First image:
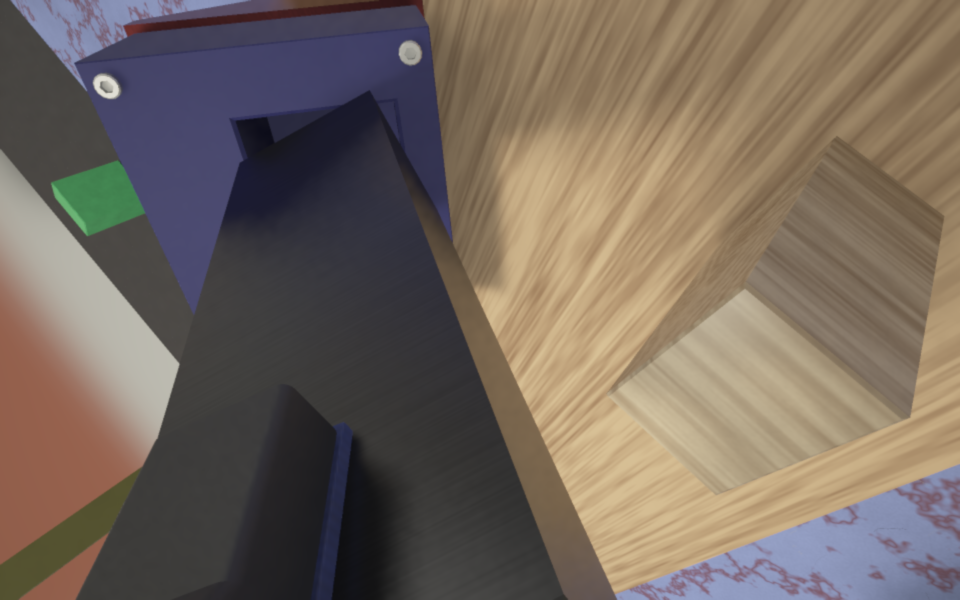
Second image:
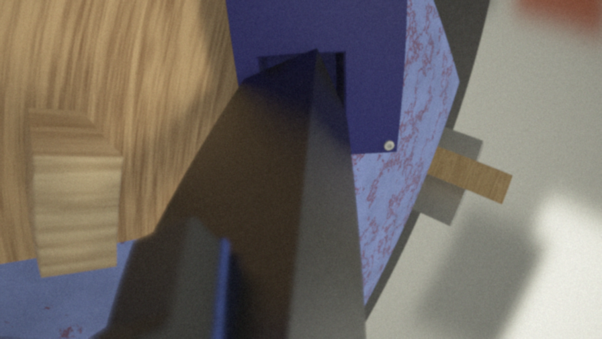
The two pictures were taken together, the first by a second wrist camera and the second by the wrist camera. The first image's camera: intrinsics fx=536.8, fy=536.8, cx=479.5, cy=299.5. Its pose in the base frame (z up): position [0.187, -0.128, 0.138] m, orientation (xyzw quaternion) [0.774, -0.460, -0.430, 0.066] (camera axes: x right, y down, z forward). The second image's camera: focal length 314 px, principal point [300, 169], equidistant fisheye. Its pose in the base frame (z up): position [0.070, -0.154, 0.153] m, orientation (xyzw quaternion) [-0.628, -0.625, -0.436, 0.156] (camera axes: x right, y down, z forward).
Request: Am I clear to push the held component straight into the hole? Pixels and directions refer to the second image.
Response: No. Tilt the held component's tail end 5° right, pivoting on its tip. Turn it 20° clockwise, as seen from its tail end. Shift the held component 3.4 mm right. Then guide it straight in.

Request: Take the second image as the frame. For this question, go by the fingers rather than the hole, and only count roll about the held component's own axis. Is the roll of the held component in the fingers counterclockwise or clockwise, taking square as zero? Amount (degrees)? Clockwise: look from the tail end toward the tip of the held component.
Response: 1° clockwise
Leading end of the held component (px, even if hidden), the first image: [345, 186]
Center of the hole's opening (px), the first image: [333, 185]
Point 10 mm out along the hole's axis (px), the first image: [331, 200]
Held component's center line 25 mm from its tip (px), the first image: [350, 225]
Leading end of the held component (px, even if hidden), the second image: [296, 96]
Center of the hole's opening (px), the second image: [303, 94]
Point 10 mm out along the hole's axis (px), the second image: [303, 102]
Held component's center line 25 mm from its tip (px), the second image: [291, 119]
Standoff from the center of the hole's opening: 2.0 mm
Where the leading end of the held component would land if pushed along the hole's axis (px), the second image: [296, 95]
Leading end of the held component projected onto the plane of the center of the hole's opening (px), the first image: [345, 183]

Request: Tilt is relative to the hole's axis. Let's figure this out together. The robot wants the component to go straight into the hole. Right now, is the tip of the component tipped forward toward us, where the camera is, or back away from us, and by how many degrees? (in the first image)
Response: Back away from us, 2 degrees.

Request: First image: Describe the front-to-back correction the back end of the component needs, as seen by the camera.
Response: Leaning away from the camera
